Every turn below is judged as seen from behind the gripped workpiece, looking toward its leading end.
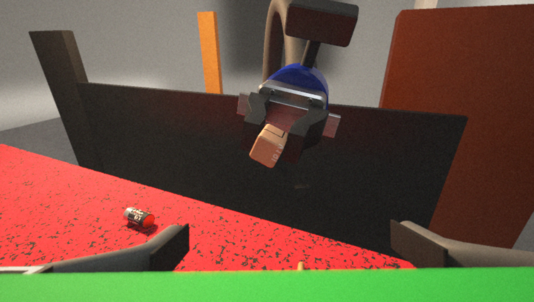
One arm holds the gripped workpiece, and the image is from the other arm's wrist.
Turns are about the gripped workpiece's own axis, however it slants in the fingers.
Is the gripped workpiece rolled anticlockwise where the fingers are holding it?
yes
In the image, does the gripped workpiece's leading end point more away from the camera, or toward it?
toward
